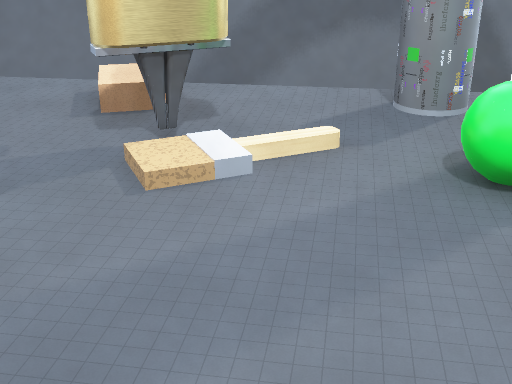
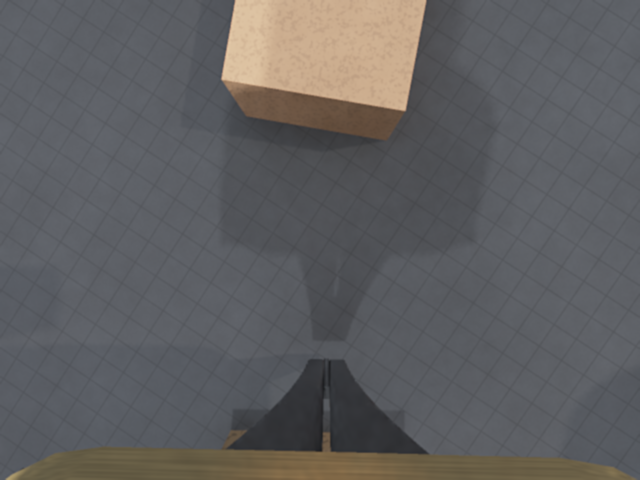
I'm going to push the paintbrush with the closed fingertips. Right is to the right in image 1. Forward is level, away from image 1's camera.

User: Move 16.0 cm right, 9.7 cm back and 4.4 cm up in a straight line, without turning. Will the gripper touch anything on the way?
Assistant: No.
